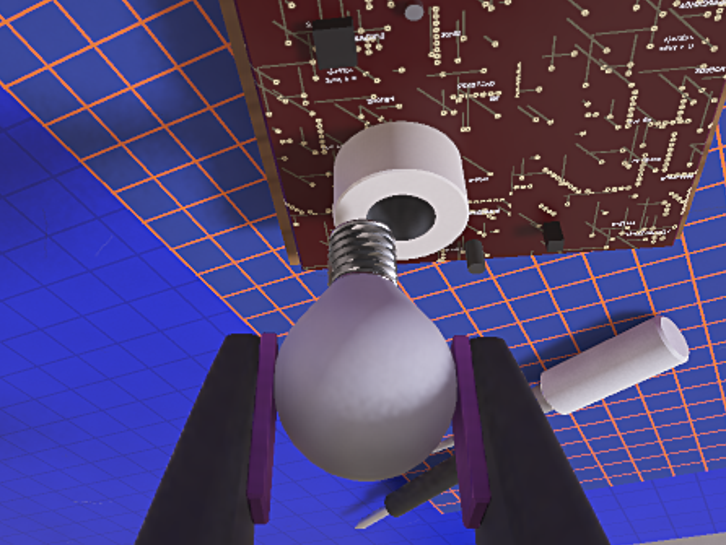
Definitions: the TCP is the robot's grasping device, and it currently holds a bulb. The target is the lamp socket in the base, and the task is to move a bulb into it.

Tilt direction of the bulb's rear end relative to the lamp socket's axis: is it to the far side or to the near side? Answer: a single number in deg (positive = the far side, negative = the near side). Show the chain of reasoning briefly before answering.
Leading end at (361, 238)
30 mm back along its center line: (364, 396)
If it were straight, that would be at (365, 394)
The difference has a component of 1.5 px to the far side
At about 3.35 px/mm, that's 1.5 / 3.35 = 0.4 mm
Its rear end leans asin(0.4 / 30) = 1° that way, so its leading end points to the near side
Final answer: 1
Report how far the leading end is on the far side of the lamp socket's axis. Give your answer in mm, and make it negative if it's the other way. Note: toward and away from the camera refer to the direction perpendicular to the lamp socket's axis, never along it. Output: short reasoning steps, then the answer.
Leading end at (361, 238), lamp socket at (400, 218)
Gap along the axis ≈ 6.9 mm
Pushed straight in, it lands at (361, 210)
Its miss has a component of 10.3 px to the near side
Scale that way ≈ 3.63 px/mm
Offset = 10.3 / 3.63 = 2.8 mm
Final answer: -2.8
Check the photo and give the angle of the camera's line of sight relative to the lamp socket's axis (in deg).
48°
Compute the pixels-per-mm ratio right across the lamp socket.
5.4
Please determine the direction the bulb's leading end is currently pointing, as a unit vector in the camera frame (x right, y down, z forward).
[0.02, -0.72, 0.70]
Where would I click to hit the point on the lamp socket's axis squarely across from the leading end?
(402, 247)
